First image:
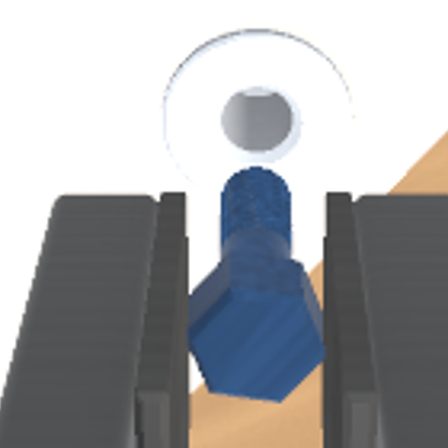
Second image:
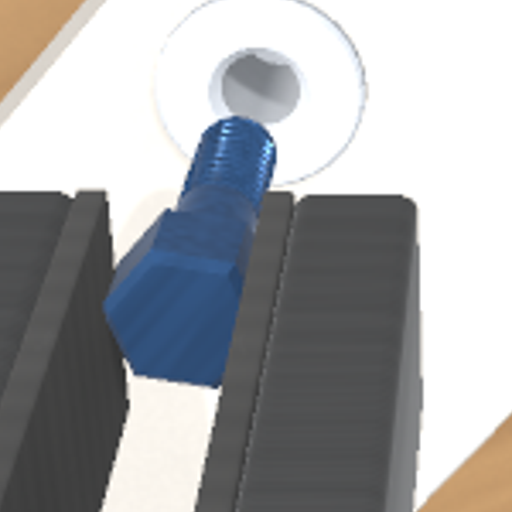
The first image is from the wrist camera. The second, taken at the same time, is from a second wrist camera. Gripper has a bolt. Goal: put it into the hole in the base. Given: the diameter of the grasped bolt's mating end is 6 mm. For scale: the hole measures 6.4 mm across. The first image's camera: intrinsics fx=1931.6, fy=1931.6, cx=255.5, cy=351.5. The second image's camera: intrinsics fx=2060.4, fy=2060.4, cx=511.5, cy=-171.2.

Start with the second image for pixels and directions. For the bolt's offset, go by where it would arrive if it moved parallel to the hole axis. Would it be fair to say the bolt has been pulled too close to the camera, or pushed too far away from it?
pulled
